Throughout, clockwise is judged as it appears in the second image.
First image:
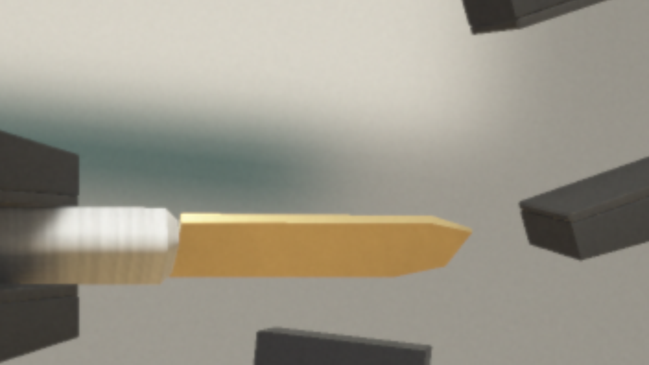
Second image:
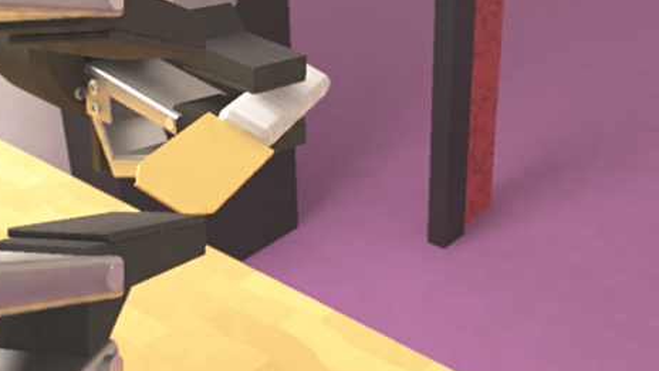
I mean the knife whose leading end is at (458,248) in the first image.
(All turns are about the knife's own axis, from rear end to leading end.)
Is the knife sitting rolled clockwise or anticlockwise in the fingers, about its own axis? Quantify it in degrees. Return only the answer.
24° clockwise

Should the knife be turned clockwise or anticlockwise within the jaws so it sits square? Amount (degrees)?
24° anticlockwise
